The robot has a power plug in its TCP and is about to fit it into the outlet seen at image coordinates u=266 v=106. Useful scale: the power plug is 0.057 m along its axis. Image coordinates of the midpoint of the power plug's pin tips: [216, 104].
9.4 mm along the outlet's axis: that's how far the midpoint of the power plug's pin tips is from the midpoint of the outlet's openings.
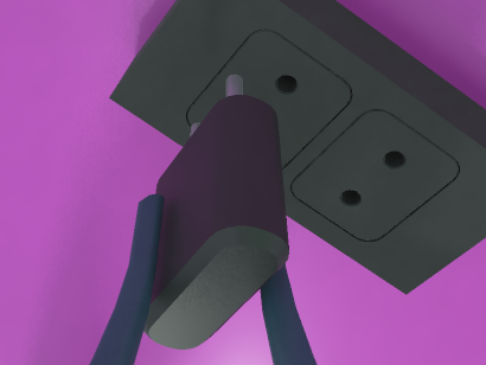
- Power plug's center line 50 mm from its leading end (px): [211, 267]
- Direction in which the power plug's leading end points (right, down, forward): [0.00, -0.56, 0.83]
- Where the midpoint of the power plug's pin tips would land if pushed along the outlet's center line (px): [222, 85]

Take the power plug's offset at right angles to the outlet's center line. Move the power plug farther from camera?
Yes

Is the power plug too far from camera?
No

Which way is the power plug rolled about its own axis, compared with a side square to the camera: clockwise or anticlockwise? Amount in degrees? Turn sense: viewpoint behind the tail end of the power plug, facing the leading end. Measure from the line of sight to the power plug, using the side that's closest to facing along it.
Clockwise, 28°

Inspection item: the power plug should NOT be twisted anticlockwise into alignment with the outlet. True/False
True

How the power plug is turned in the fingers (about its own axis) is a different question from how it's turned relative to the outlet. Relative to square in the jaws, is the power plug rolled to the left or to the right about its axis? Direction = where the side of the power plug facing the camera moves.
Right

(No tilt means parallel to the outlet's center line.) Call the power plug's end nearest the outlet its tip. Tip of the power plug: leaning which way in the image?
Left

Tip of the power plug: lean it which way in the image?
Right

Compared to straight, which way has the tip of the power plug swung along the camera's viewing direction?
Toward the camera
